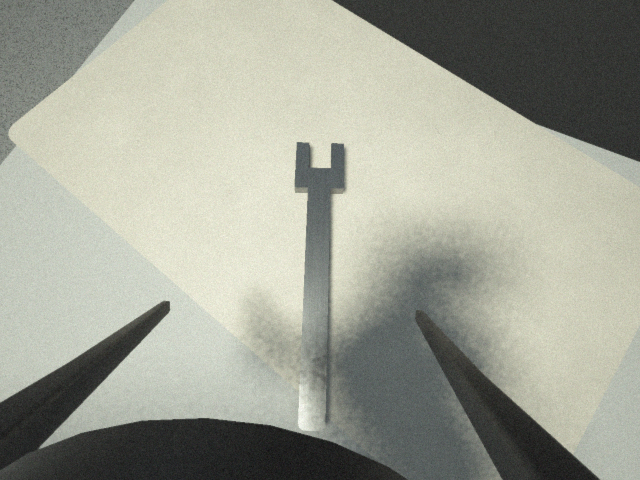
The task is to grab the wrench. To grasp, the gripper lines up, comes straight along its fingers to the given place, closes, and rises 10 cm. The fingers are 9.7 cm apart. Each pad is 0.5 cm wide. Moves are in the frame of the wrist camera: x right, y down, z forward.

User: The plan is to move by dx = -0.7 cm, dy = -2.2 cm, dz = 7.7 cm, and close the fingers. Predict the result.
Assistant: The fingers miss it, and close on air.
